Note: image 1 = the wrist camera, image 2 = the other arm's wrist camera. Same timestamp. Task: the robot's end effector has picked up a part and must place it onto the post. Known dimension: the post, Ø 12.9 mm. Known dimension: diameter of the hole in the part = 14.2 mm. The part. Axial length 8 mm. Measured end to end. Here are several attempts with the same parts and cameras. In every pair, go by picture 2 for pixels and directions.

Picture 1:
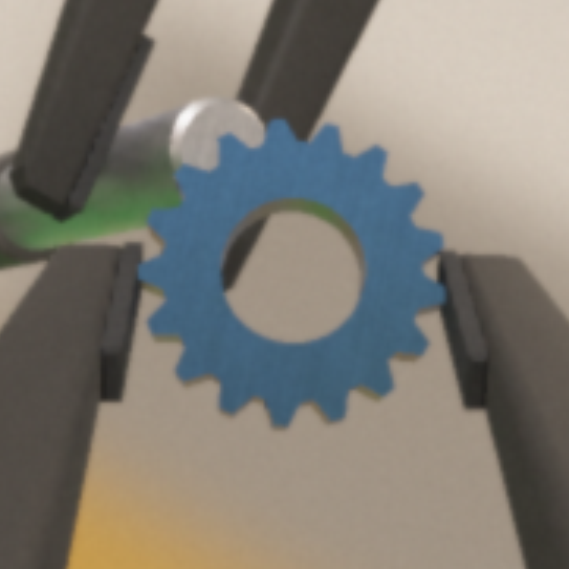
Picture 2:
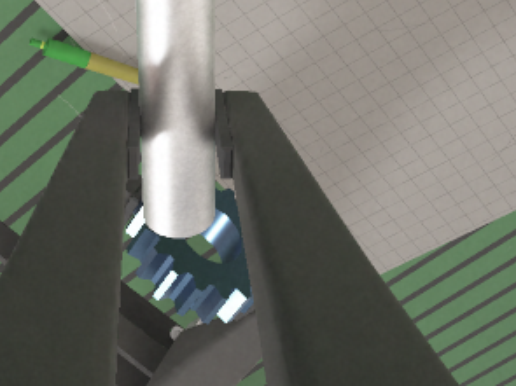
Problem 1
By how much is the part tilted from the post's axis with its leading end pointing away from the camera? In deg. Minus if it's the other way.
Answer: -9
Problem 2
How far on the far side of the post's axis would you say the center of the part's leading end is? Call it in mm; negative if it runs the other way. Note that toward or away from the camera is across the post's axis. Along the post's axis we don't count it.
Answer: 14.0
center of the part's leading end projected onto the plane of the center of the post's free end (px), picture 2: (210, 171)
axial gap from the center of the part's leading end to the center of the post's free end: 14.6 mm

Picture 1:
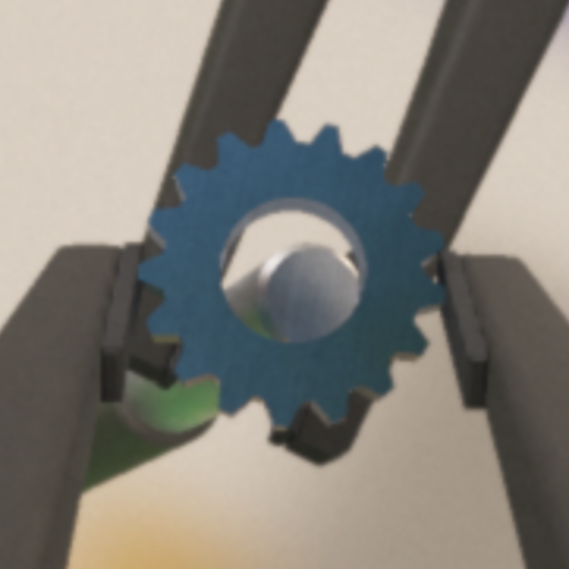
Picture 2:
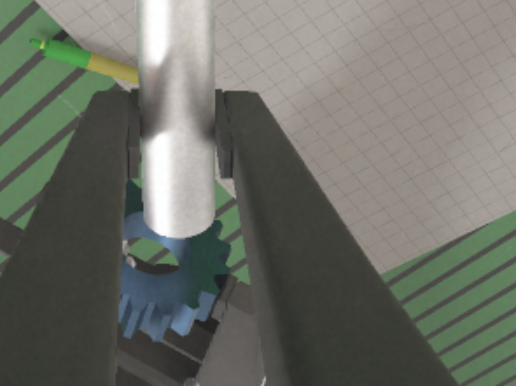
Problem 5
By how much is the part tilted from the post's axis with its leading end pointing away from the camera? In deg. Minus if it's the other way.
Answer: -13
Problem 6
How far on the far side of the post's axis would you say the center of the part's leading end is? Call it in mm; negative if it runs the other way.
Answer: 2.1
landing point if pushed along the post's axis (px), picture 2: (152, 211)
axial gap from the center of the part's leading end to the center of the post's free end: 6.9 mm

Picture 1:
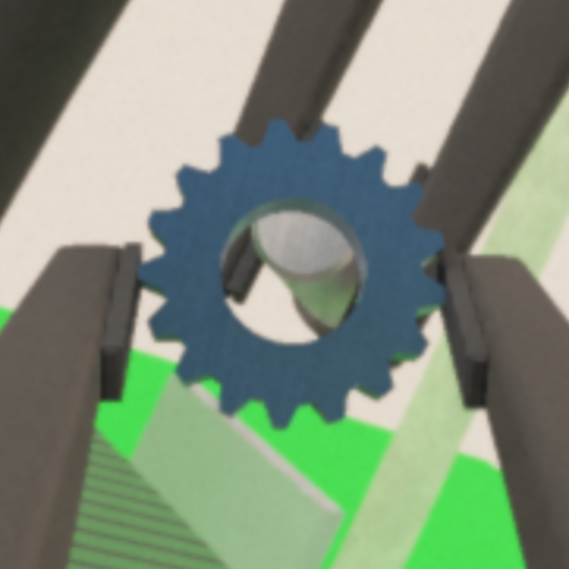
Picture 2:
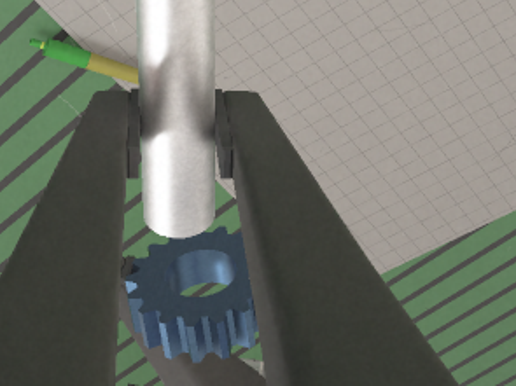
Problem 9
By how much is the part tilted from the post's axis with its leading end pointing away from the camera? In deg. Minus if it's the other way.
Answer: 4
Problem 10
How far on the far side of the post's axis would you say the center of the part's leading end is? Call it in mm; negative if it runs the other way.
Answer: 8.0
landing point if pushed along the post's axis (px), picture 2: (200, 190)
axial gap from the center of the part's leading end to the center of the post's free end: 19.4 mm

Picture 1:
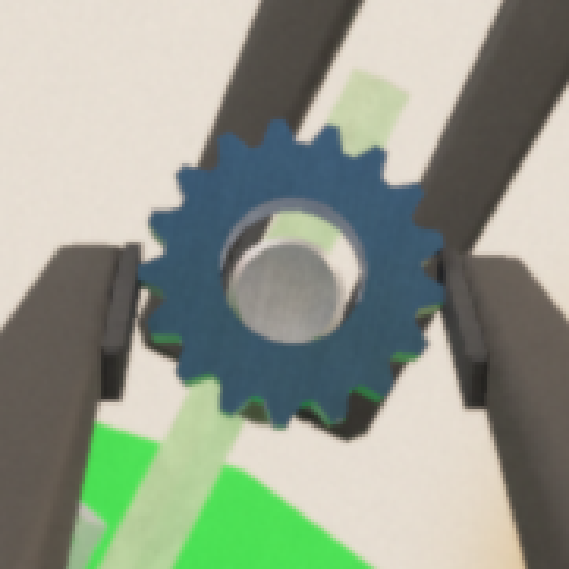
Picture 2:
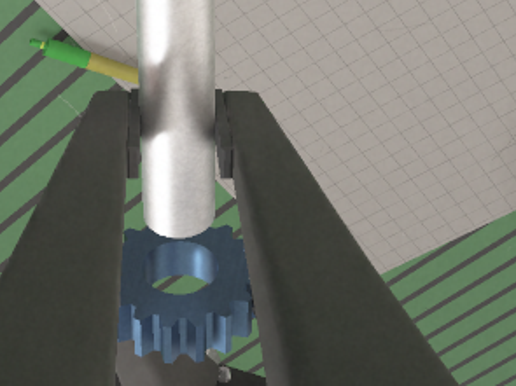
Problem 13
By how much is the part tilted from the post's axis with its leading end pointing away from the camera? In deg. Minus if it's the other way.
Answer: 0
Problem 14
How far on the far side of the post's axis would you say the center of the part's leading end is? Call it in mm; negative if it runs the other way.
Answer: 0.0
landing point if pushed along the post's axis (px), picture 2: (179, 218)
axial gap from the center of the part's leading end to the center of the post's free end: 11.0 mm

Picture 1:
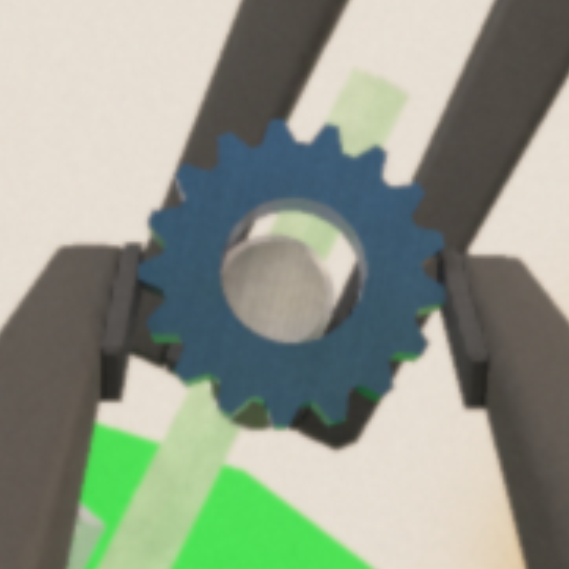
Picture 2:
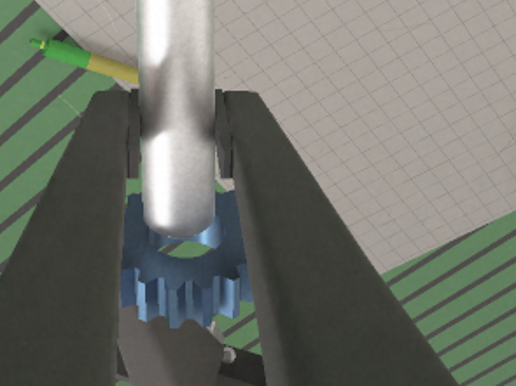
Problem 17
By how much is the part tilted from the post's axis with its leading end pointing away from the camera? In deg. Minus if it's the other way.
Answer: 0
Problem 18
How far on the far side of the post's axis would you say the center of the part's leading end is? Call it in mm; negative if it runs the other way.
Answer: -1.9
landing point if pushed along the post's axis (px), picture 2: (185, 224)
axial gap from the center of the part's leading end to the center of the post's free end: 1.3 mm

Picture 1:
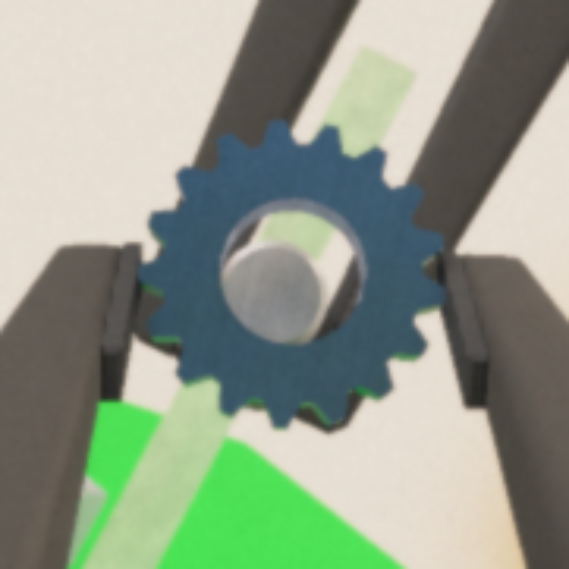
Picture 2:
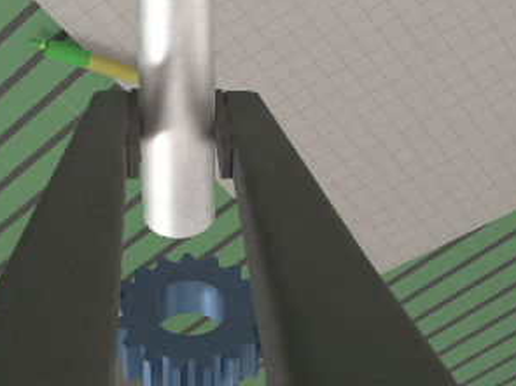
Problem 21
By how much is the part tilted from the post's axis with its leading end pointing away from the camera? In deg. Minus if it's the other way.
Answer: 0
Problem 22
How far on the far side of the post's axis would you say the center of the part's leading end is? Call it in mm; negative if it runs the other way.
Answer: 0.1
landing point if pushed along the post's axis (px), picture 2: (188, 217)
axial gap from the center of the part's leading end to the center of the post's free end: 20.8 mm
